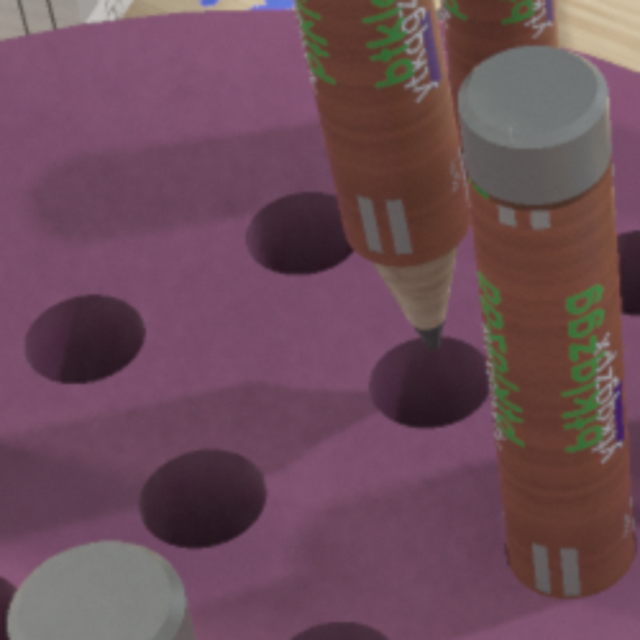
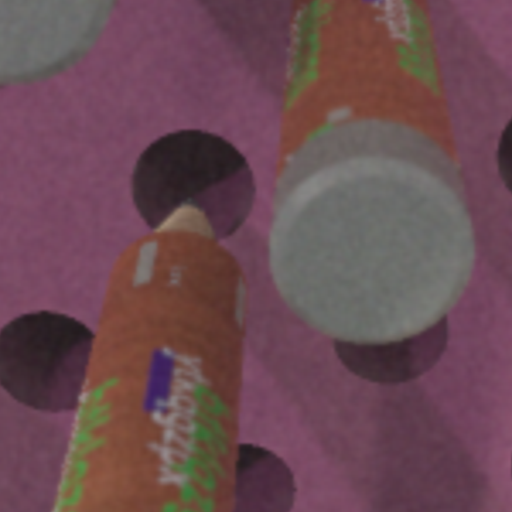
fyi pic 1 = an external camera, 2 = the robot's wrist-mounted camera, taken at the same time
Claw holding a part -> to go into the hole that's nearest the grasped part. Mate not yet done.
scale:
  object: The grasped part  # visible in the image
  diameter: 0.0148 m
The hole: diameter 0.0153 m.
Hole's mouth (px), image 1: [430, 381]
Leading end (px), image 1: [433, 345]
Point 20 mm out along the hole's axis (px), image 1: [415, 269]
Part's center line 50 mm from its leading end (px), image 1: [371, 36]
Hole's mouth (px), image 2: [193, 188]
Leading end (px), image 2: [191, 203]
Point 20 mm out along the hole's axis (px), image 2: [177, 258]
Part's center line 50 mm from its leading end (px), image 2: [154, 447]
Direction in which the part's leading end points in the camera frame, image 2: [0.00, -0.53, 0.85]
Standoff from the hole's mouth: 7.5 mm
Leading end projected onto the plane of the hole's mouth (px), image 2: [196, 179]
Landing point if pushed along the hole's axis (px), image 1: [438, 386]
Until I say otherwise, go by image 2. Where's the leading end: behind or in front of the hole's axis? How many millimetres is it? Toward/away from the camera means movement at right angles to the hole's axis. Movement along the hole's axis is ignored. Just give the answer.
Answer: In front, 1.3 mm
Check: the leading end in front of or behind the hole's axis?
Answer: In front
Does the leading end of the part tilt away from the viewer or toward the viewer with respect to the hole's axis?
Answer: Toward
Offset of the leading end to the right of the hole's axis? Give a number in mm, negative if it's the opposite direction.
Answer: 0.2
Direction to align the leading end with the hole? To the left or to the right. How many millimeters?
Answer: Left, 0.2 mm
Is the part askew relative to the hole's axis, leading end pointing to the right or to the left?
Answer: Left
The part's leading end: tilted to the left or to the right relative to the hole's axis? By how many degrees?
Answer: Left, 2 deg
